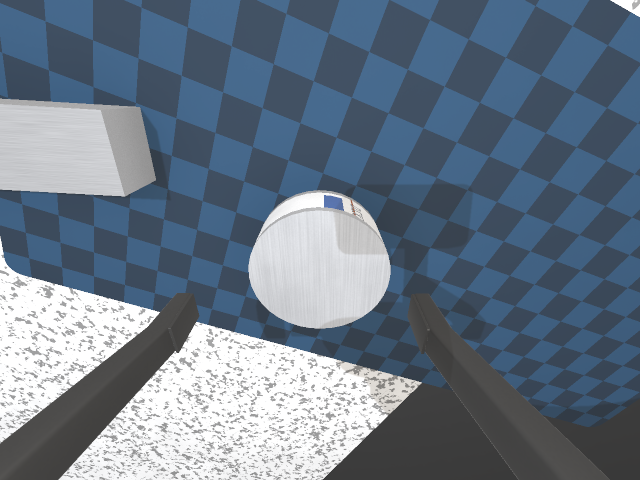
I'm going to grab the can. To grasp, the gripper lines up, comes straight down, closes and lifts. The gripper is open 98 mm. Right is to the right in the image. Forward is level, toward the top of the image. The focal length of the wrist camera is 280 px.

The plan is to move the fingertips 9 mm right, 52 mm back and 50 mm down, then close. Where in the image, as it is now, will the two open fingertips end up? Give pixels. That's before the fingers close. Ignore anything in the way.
(252, 314) and (391, 315)

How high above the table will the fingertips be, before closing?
24 mm

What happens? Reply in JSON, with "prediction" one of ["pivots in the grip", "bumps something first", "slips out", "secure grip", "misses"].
{"prediction": "slips out"}

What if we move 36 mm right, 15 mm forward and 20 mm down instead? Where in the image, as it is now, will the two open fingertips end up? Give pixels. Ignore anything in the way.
(277, 254) and (475, 254)

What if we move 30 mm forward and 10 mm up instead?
(170, 260) and (428, 260)
